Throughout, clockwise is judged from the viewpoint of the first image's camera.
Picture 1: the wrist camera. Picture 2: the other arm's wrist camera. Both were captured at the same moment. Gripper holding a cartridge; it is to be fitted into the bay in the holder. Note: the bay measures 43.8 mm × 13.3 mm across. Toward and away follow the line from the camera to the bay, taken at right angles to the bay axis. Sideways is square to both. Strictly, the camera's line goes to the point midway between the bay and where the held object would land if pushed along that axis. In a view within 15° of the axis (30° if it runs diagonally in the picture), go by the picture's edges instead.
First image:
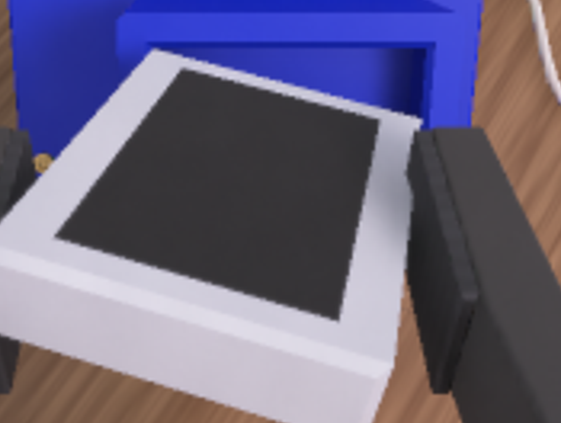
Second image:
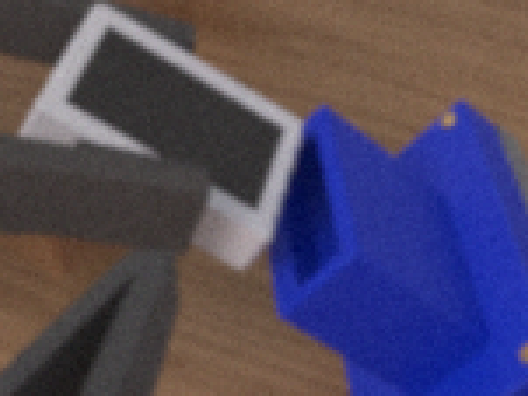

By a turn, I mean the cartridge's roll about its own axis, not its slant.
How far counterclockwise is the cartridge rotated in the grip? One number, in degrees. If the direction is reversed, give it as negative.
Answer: -10
